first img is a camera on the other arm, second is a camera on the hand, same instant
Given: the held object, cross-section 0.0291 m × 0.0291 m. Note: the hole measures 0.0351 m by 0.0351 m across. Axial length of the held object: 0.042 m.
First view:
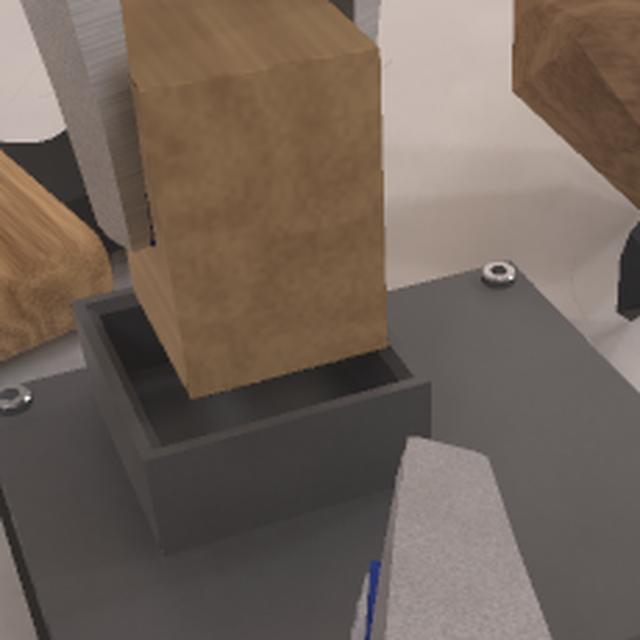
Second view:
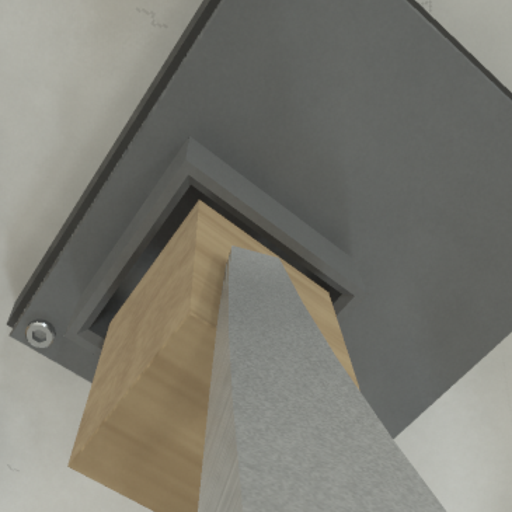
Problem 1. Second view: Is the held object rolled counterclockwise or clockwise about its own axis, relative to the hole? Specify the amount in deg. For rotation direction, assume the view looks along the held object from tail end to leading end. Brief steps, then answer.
Across its leading end, its midline runs from x=152, y=264 to x=278, y=347
Matched to the hole, that would run from x=152, y=264 to x=278, y=347
So it's rolled about 0°
So: 0°
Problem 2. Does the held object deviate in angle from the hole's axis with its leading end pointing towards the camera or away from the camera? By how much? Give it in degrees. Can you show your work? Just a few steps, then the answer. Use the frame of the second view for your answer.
If it were straight, the held object would be seen about 26° from end-on
It's seen about 26° from end-on
Its tail end leans 26 - 26 = 0°
So: 0°
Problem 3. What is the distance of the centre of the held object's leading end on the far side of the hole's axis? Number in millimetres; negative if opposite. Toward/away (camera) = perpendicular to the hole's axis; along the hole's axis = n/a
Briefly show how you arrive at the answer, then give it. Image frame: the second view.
The second view: leading end at x=217, y=307, hole at x=213, y=315
The first view: leading end at x=257, y=320, hole at x=243, y=339
Let g be the gap along the axis, d the offset away from the second view's camera, and s the offset to the right in the second view
s ≈ 0.9 mm
In the second view it looks -1.5 mm out along the axis: 0.45 g + 0.89 d - 0.01 s = -1.5
In the first view it looks 2.5 mm out along the axis: 0.83 g - 0.43 d - 0.36 s = 2.5
Solving: g = 2.0 mm, d = -2.7 mm
So: -2.7
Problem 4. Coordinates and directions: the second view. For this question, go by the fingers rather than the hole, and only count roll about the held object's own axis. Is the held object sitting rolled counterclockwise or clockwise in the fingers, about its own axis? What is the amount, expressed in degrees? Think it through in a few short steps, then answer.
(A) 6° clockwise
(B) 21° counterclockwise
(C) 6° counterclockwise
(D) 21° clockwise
Across its leading end, its midline runs from x=152, y=264 to x=278, y=347
Square in the fingers, that would run from x=141, y=288 to x=291, y=326
So it's rolled about 21° clockwise
So: D
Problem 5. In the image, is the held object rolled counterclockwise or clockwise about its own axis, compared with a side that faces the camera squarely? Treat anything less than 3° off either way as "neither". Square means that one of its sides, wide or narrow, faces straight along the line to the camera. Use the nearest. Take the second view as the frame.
Clockwise
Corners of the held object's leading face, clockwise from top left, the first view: x=134, y=293, x=313, y=251, x=387, y=348, x=191, y=400
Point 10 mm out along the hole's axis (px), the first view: x=236, y=279
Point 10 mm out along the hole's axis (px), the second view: x=212, y=341
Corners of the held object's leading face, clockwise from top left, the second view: x=199, y=199, x=328, y=292, x=233, y=397, x=110, y=322
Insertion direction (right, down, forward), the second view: [0.00, -0.54, 0.84]
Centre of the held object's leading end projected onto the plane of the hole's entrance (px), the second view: x=217, y=302
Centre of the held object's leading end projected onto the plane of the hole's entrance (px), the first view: x=258, y=331
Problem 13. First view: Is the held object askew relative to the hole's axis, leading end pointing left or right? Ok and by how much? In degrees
0°
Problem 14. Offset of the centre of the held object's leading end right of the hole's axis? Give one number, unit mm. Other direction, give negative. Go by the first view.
2.4
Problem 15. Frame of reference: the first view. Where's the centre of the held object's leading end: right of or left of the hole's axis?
Right
